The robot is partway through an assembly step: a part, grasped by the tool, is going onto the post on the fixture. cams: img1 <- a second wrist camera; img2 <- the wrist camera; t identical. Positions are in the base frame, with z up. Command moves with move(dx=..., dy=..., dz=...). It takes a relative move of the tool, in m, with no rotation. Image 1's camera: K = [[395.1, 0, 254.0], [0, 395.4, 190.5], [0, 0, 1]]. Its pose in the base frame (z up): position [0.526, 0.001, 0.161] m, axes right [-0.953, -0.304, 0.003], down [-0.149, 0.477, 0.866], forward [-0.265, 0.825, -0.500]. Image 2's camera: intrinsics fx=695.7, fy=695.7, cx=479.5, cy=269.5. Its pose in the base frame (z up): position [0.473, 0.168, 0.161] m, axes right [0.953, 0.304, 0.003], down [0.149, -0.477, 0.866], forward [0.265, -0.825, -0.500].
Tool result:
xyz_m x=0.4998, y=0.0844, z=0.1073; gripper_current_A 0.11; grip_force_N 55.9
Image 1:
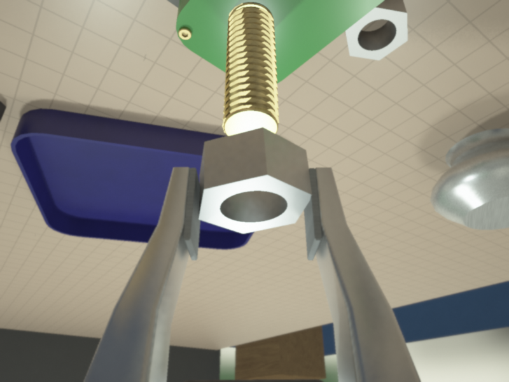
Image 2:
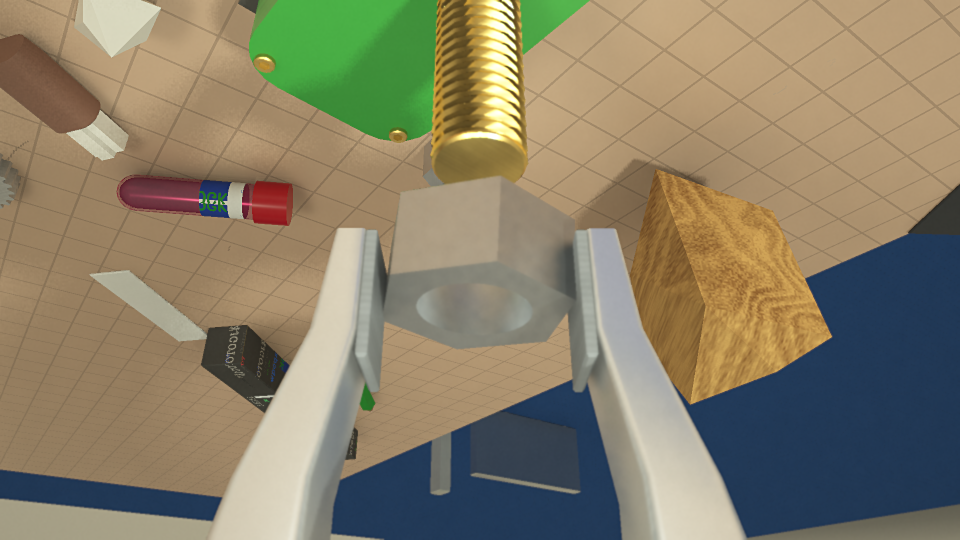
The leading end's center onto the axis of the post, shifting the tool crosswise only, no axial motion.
move(dx=-0.0002, dy=0.0007, dz=0.0000)
